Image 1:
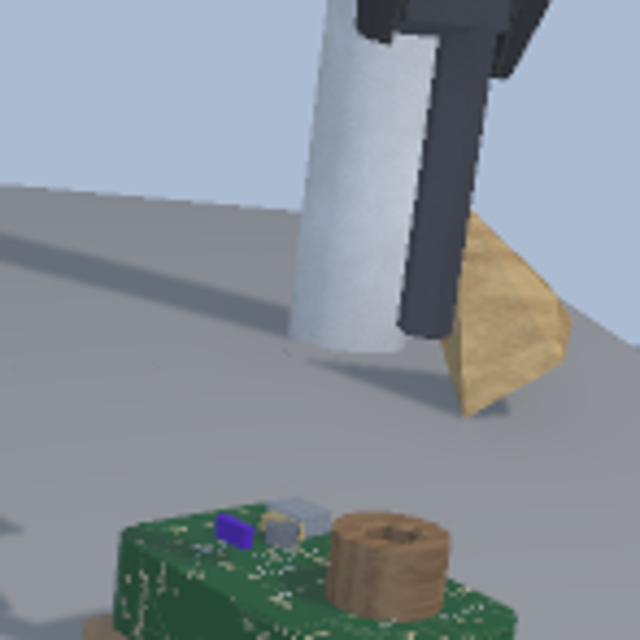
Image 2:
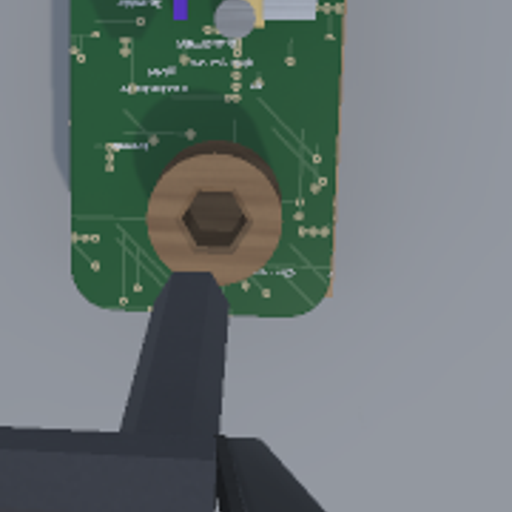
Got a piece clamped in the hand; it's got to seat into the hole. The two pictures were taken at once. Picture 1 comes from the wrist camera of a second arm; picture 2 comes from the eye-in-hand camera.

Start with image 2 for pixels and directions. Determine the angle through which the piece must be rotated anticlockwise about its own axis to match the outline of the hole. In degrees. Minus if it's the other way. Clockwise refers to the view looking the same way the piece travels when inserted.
0
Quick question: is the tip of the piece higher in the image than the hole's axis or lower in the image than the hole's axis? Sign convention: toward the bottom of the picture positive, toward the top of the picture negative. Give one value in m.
0.0022
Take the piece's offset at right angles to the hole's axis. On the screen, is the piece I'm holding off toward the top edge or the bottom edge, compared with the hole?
bottom
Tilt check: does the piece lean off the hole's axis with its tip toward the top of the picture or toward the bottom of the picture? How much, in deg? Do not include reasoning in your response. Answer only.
1° up
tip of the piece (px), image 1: [423, 333]
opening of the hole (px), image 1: [392, 531]
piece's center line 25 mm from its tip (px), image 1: [445, 186]
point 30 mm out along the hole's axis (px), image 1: [414, 364]
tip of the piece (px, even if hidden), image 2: [192, 301]
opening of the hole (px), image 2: [214, 220]
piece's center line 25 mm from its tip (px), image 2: [179, 372]
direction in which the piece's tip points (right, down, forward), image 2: [0.14, -0.24, 0.96]
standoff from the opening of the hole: 0.0361 m
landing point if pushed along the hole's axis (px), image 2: [206, 234]
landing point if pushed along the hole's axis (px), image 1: [396, 536]
